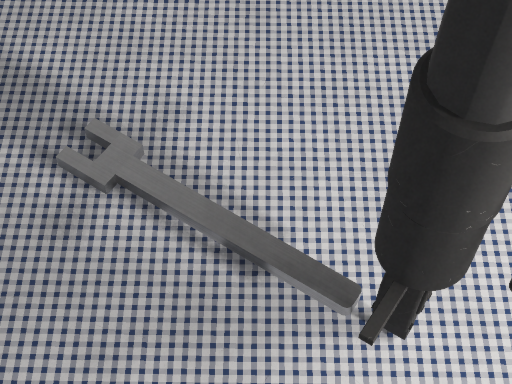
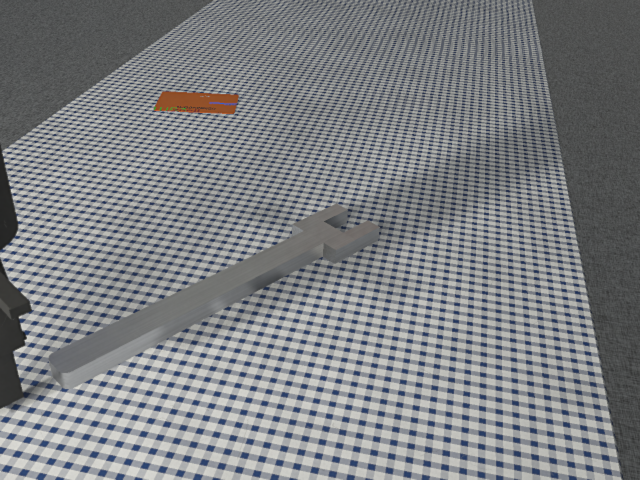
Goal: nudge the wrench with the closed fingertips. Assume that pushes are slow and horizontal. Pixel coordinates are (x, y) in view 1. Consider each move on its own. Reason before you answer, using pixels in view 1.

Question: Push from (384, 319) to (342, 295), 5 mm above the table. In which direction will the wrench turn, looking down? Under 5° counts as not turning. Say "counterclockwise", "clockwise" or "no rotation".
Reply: Center of mass: (194, 209)
Looking along the push, its line passes 1 mm right of the center of mass.
That leaves almost no lever to turn it.
Answer: no rotation

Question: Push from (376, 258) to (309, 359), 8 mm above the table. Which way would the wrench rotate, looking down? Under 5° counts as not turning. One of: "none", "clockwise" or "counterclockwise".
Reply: Center of mass: (194, 209)
Looking along the push, its line passes 135 mm left of the center of mass.
Pushing on the left turns it clockwise.
Answer: clockwise

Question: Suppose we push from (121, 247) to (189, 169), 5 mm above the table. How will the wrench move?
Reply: Center of mass: (194, 209)
Looking along the push, its line passes 26 mm left of the center of mass.
Pushing on the left turns it clockwise.
Answer: It slides, and turns clockwise by about 20° (seen from above).

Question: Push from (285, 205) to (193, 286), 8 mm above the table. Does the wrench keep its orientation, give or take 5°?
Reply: Center of mass: (194, 209)
Looking along the push, its line passes 47 mm left of the center of mass.
Pushing on the left turns it clockwise.
Answer: No

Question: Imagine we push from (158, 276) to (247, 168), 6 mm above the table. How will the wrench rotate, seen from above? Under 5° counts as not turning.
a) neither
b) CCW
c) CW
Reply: Center of mass: (194, 209)
Looking along the push, its line passes 12 mm right of the center of mass.
Pushing on the right turns it counterclockwise.
Answer: b
